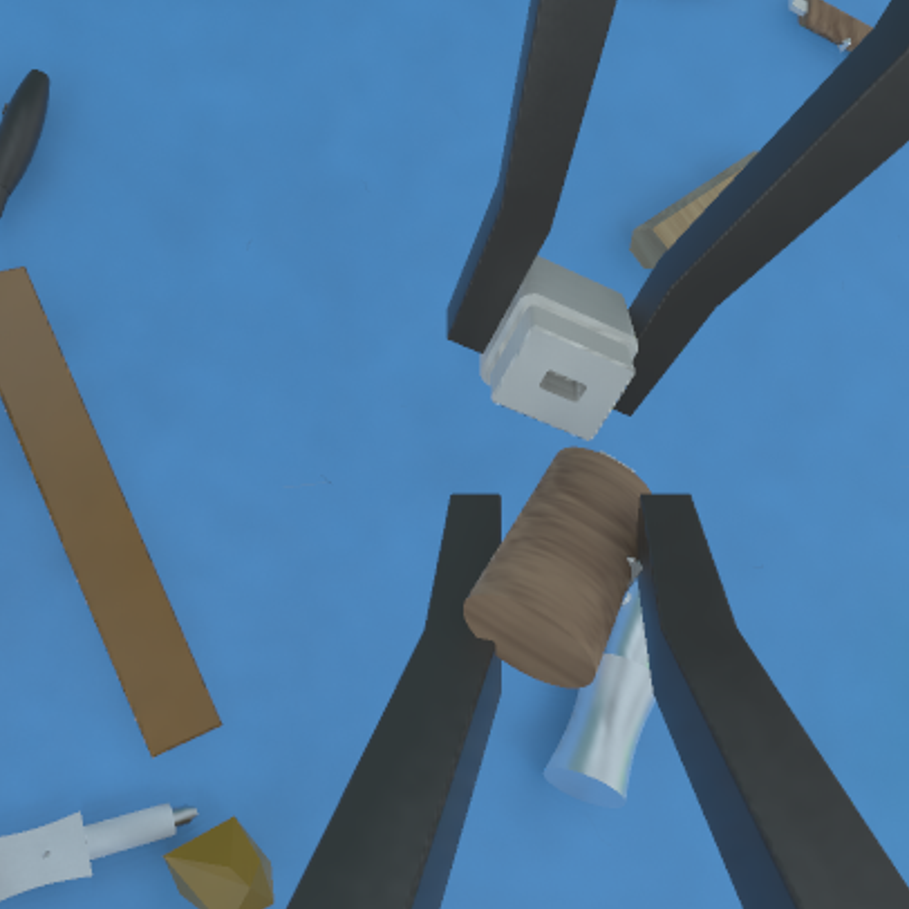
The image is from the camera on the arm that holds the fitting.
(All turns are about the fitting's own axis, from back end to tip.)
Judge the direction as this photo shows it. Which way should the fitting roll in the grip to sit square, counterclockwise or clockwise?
Counterclockwise
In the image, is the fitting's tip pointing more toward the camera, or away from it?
Away
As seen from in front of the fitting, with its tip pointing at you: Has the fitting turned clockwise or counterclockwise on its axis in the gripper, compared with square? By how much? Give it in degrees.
Counterclockwise, 28°
